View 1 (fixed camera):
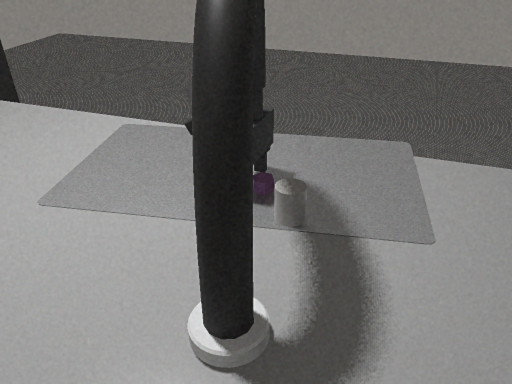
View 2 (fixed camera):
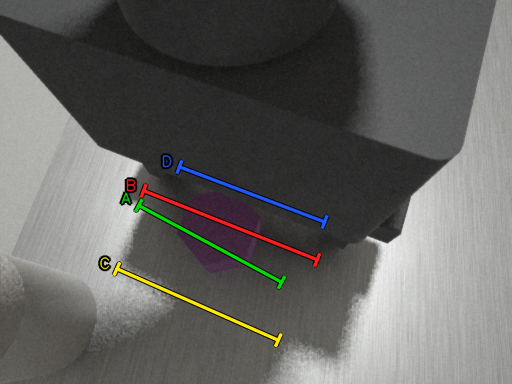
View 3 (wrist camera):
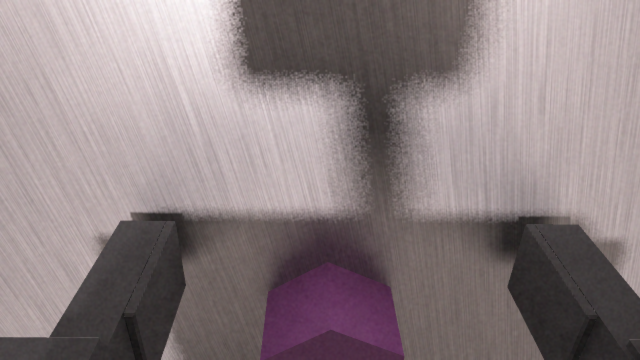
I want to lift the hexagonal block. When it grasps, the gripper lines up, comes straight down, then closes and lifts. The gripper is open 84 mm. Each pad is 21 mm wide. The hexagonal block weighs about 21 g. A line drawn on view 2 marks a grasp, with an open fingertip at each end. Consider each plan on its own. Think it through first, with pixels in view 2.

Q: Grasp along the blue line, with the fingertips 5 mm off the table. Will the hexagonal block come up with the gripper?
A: Open fingertips: (179, 166) and (324, 221)
Way in: clear.
The fingers overlap it by 18 mm from their tips.
They only catch its edge, so the first finger pushes it aside.
Answer: No

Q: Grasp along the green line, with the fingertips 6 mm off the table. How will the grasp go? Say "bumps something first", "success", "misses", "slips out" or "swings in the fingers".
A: Open fingertips: (138, 205) and (281, 282)
Way in: clear.
The fingers overlap it by 17 mm from their tips.
Width at the pads: 35 mm
Once gripped, the pads press on it head-on.
Weight: about 21 g
Center of mass: (221, 231), 8 mm horizontally from the middle of where it's gripped
The pads can hold that.
Answer: success
